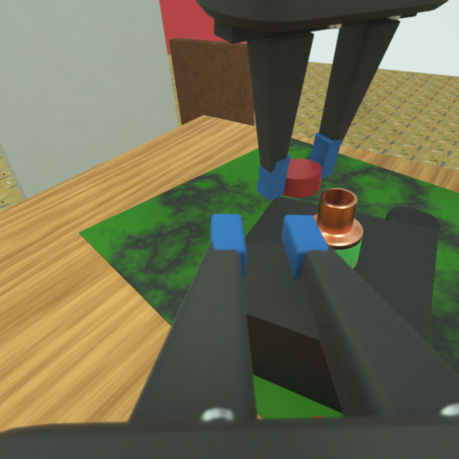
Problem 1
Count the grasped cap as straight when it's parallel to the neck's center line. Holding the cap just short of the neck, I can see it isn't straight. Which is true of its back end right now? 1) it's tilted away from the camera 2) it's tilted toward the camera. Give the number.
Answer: 1
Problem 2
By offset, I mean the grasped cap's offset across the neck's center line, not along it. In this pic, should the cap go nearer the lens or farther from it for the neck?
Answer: Nearer
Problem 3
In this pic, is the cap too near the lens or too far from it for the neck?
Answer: Too far
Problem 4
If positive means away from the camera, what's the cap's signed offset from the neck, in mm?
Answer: +2.6 mm
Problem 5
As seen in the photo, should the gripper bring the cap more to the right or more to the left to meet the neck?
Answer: It should bring it more to the right.
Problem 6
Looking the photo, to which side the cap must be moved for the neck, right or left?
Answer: Right
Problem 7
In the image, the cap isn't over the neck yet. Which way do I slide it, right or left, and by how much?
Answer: Right, 23.4 mm
